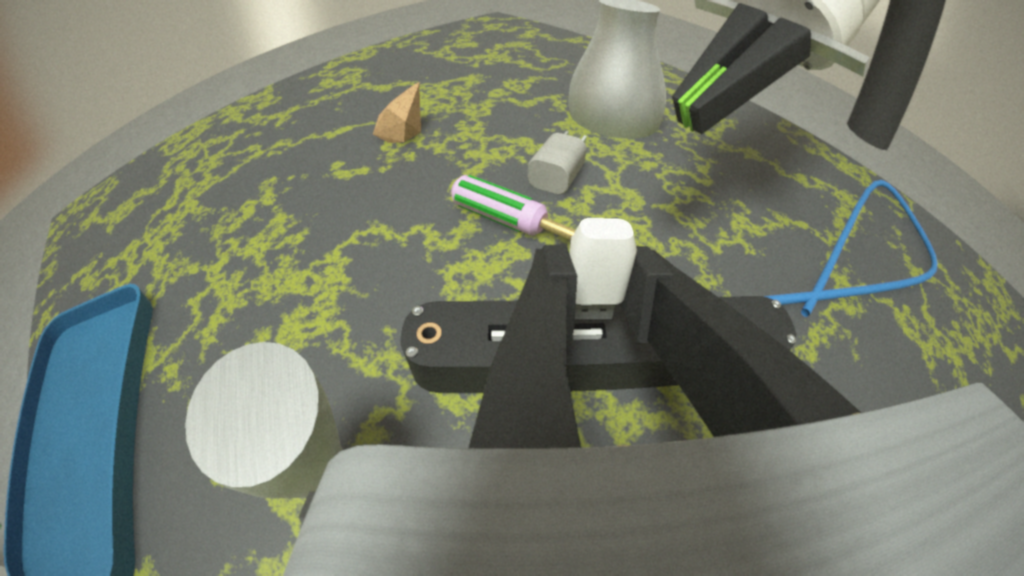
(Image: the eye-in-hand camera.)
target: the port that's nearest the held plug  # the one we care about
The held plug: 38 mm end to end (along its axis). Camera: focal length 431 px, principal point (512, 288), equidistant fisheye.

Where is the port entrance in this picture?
(586, 330)

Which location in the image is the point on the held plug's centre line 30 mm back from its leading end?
(603, 248)

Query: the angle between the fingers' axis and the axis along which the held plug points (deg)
69.0°

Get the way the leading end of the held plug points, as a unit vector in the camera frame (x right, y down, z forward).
[0.00, 0.70, 0.71]

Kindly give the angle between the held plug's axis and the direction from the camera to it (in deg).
42.5°

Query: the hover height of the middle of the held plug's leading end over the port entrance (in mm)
10 mm

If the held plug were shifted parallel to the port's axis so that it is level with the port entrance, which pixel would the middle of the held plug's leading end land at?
(587, 327)

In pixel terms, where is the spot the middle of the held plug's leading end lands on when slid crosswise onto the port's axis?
(590, 315)

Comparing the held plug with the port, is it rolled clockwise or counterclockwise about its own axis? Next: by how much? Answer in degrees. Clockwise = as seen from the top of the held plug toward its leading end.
clockwise, 0.9°

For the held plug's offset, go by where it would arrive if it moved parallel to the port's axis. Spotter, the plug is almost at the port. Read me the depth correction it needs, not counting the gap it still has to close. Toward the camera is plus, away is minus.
+1 mm

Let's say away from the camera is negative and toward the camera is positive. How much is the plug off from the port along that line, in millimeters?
-1 mm

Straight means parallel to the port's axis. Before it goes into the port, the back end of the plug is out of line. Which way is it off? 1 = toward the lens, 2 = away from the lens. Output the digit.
2

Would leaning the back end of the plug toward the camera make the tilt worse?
No

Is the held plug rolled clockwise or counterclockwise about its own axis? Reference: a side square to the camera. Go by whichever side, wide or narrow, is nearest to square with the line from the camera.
counterclockwise
